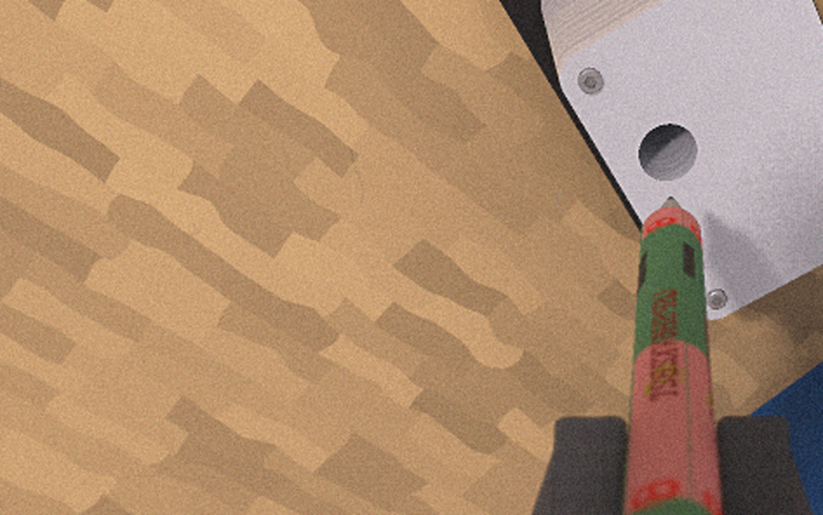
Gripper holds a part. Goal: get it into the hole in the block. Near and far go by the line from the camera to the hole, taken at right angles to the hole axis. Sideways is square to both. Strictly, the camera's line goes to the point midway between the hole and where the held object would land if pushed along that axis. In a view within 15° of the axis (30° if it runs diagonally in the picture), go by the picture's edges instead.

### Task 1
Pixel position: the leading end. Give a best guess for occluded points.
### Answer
(671, 199)

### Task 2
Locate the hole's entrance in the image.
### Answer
(668, 153)

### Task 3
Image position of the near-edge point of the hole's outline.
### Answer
(657, 126)

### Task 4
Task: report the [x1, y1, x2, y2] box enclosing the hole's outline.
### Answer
[638, 124, 697, 181]

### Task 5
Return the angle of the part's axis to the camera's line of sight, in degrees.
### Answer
19

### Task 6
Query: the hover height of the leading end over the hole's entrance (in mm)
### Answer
29.1

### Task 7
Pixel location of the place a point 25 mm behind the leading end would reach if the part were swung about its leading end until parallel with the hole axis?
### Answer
(697, 268)

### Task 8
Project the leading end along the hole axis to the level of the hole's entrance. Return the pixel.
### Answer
(645, 134)

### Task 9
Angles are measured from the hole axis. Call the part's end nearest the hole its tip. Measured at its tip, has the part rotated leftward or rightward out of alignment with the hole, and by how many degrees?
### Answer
Rightward, 7°

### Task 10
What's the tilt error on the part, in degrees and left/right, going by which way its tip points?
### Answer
7° right

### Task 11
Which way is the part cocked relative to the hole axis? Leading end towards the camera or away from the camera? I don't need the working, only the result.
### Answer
Away

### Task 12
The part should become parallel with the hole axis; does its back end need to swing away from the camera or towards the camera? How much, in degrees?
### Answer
10 degrees away

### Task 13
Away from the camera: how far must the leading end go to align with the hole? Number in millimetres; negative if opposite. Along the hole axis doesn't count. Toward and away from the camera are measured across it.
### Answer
5.4

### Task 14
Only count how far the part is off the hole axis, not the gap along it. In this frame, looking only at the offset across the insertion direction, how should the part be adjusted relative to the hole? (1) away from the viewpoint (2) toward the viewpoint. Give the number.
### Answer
1
